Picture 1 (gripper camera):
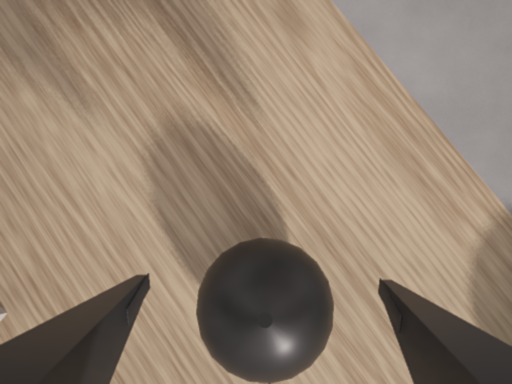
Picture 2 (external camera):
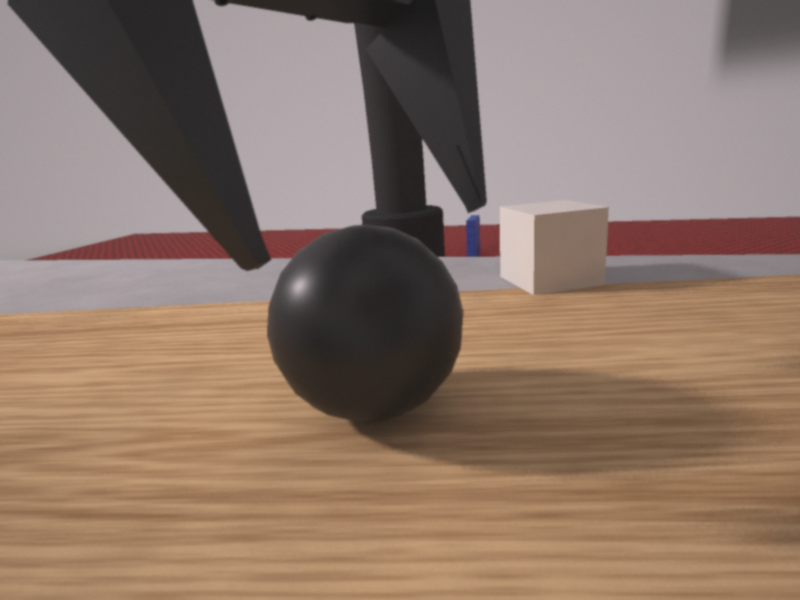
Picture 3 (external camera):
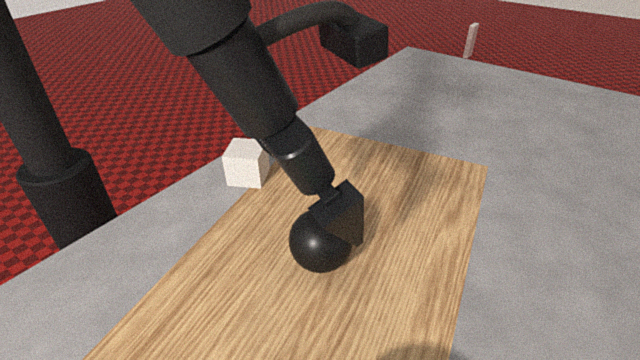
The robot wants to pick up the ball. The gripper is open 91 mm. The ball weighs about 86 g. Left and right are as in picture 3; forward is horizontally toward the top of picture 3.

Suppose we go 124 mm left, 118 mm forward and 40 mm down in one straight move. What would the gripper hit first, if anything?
The ball
